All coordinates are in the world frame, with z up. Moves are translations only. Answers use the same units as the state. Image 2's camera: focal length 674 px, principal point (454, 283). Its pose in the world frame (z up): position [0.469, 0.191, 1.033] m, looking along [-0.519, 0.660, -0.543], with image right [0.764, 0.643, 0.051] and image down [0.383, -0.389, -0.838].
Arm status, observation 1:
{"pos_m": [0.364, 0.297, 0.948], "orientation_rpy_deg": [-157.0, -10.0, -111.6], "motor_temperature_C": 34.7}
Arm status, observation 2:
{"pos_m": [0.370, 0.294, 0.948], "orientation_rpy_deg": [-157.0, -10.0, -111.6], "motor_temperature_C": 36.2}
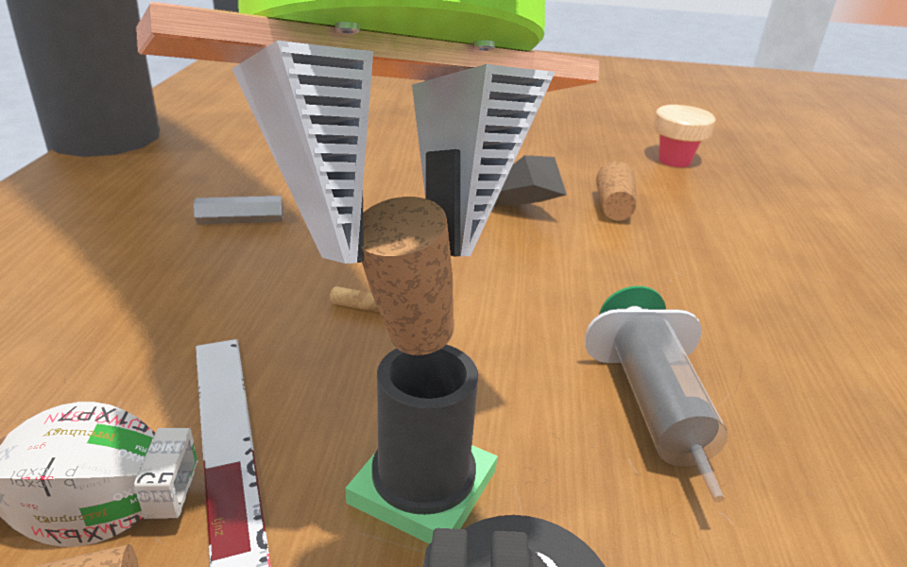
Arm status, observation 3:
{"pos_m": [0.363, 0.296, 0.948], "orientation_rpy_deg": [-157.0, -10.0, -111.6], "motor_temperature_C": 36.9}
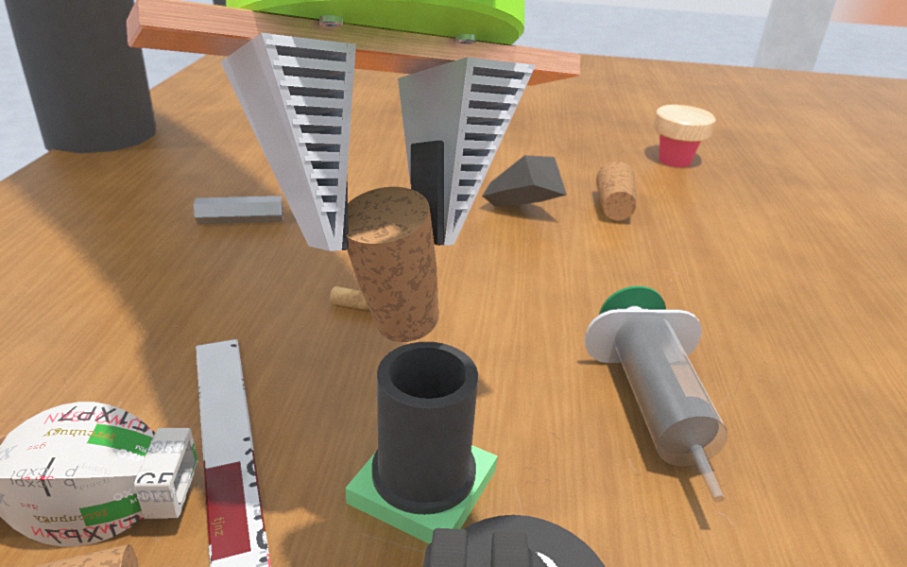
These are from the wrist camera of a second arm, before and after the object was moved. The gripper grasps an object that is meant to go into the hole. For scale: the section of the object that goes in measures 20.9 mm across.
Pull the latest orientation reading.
[-157.0, -10.0, -111.6]

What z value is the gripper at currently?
0.948 m
